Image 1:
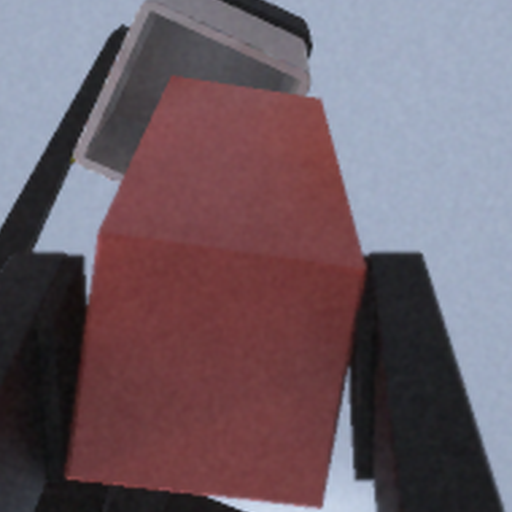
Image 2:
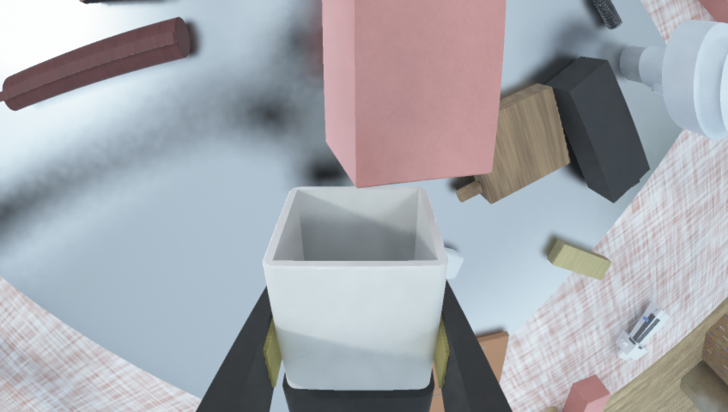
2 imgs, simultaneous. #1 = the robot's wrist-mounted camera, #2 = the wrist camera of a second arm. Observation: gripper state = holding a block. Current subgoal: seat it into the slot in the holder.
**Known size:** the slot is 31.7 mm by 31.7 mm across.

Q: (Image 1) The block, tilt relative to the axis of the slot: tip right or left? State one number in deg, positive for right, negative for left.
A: -1
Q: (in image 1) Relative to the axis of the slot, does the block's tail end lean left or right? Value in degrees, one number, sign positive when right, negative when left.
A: 1
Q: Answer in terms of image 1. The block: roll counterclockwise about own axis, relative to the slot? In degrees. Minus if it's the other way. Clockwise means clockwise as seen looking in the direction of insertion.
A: 16
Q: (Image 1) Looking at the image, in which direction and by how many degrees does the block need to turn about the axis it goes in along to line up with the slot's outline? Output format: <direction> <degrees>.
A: clockwise 16
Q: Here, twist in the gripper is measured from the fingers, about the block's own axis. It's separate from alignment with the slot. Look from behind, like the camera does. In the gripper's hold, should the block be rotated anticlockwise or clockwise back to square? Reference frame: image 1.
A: It should be rotated anticlockwise by 9 degrees.
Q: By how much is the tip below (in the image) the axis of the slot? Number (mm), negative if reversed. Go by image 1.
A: 4
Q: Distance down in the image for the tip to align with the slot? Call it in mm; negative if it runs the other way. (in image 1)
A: -4
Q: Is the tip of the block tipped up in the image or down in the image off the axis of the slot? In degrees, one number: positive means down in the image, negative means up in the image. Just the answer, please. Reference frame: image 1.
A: 1
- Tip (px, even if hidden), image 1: [235, 158]
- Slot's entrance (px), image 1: [192, 118]
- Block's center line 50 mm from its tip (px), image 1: [225, 256]
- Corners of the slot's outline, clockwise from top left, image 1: [150, 10], [301, 80], [232, 222], [83, 157]
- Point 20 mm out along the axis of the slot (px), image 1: [183, 146]
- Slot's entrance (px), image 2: [356, 219]
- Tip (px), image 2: [401, 156]
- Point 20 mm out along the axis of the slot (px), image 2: [355, 133]
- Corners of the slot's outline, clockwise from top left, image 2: [297, 189], [418, 189], [438, 260], [272, 260]
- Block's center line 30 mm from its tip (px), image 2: [405, 9]
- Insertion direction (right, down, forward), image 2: [0.01, 0.89, 0.46]
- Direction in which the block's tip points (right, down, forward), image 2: [0.00, 0.89, 0.45]
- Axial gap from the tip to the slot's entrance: 15 mm
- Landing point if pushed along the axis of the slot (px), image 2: [399, 218]
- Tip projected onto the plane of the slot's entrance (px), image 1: [238, 137]
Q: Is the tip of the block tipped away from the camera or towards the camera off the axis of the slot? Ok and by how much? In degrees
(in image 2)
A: Towards, 1°
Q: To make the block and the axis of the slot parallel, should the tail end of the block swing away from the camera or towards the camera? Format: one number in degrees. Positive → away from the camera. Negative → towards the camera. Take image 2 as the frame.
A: -1
